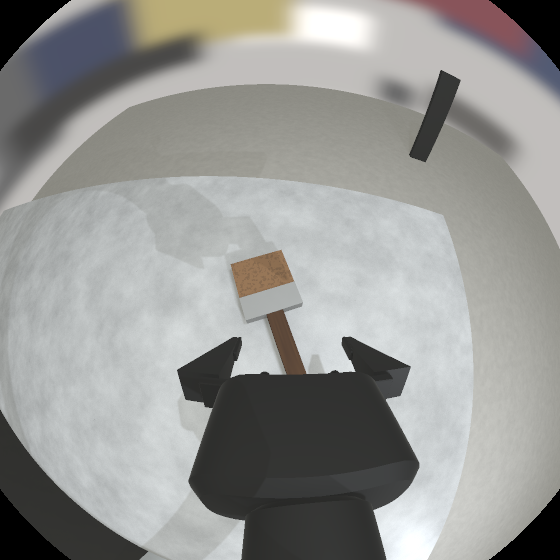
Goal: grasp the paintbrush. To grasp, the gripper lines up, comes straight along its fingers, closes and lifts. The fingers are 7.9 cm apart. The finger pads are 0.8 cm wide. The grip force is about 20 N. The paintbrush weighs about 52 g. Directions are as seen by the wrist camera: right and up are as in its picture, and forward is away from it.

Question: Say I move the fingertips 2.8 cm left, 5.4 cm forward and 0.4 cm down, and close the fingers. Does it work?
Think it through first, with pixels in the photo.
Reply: Open fingertips: (224, 329) and (300, 331)
Their height above the table: 0.8 cm
Way in: clear.
The fingers overlap it by 0.8 cm from their tips.
Width at the pads: 1.8 cm
Once gripped, the pads press on it head-on.
Weight: about 52 g
Center of mass: (272, 307)
The pads can hold that.
Answer: Yes

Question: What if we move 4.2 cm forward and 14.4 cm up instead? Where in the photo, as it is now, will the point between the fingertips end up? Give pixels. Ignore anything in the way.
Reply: (289, 185)

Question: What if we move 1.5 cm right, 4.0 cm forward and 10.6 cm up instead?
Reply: (305, 220)
